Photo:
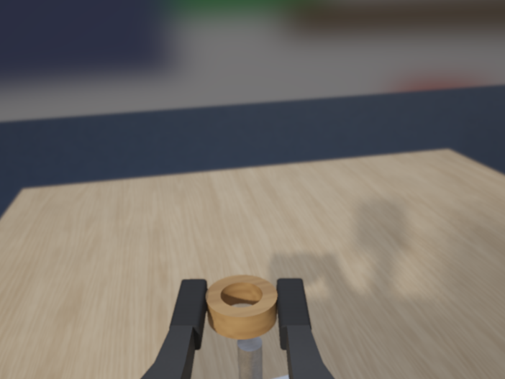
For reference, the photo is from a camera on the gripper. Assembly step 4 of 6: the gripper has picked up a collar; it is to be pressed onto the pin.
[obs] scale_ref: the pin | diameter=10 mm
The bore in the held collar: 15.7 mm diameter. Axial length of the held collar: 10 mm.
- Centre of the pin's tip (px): (249, 342)
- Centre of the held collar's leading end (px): (242, 316)
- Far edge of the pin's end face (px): (249, 333)
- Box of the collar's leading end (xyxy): [207, 295, 277, 339]
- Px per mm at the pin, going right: 2.5
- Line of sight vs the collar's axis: 51°
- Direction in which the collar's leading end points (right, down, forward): [0.04, 0.88, 0.46]
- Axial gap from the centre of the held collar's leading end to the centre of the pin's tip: 12.7 mm
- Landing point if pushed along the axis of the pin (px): (243, 341)
